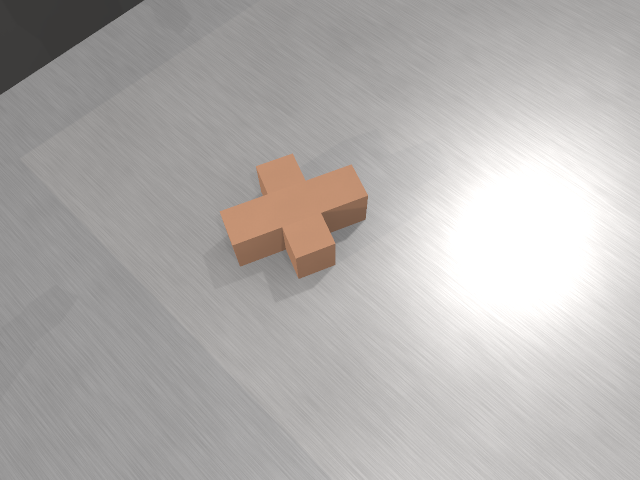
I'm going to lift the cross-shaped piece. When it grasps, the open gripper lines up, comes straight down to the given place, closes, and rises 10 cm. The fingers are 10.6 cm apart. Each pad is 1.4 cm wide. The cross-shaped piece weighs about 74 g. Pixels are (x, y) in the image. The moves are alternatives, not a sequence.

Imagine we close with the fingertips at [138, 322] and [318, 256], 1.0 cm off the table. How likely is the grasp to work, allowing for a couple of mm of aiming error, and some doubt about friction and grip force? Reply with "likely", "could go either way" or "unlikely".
unlikely

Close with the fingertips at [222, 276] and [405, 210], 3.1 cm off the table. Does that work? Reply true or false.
false

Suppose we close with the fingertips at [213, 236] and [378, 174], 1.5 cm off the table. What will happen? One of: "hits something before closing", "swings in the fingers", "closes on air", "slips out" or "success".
success

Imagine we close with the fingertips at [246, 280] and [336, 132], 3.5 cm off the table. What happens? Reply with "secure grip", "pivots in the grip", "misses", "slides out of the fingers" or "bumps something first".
misses

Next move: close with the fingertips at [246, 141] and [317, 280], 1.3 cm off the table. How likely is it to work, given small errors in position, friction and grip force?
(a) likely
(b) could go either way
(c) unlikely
a

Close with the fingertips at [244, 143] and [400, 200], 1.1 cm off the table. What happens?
A finger catches its edge, and pushes it aside.

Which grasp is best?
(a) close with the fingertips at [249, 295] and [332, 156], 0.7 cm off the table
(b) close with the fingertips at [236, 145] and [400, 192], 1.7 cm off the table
(a)

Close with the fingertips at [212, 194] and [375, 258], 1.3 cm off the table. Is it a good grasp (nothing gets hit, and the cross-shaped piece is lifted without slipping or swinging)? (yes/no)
yes

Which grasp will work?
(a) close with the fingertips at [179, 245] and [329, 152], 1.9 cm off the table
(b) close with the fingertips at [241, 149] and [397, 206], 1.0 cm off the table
(a)

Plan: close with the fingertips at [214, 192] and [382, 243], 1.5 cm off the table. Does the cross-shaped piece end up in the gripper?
Yes.
